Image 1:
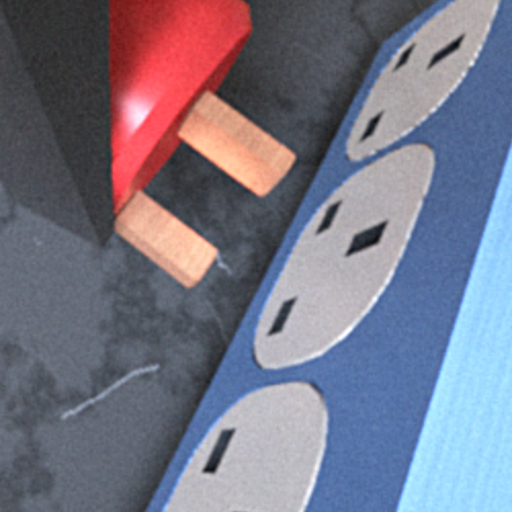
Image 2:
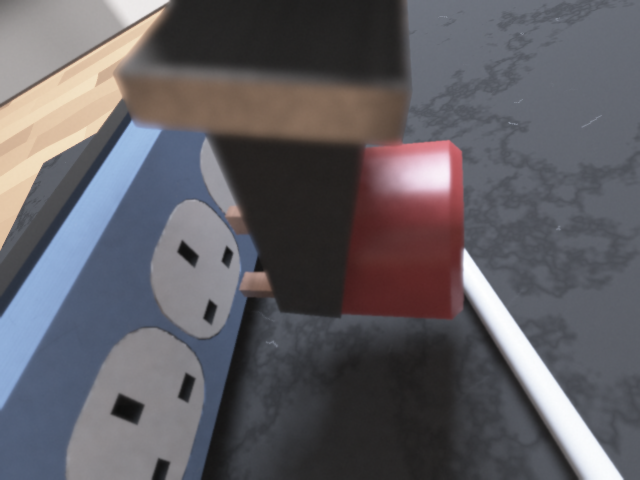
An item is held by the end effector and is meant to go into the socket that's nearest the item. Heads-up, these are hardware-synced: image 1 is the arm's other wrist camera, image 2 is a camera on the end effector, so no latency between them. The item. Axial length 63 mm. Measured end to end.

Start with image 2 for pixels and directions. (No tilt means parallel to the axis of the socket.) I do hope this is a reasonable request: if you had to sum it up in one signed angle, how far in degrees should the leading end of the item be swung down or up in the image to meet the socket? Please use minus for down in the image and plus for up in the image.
-8.9°
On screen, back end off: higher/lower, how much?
Lower, 8.9°
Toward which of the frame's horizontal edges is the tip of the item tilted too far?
Toward the top edge
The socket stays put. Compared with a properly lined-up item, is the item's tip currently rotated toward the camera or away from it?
The tip is rotated 3.0° toward the camera.
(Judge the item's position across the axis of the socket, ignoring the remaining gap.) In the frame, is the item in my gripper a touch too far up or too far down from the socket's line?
up
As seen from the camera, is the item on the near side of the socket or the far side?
near
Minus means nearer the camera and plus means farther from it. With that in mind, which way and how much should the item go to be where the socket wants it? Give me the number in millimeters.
+1 mm
